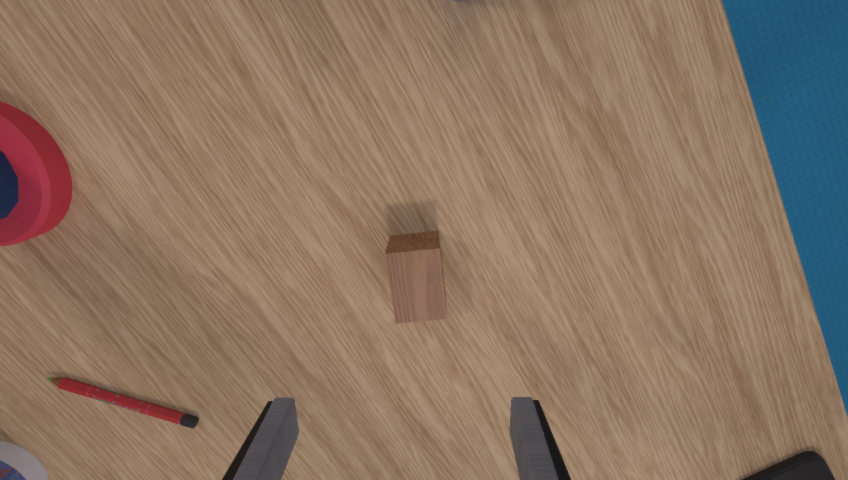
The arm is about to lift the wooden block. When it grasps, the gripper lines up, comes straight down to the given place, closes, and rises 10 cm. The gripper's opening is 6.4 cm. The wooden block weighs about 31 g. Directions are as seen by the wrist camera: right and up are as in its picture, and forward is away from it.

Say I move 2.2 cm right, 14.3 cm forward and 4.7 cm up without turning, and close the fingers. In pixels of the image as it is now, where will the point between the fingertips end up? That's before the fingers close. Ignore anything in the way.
[448, 249]

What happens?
A finger hits the wooden block on the way in.
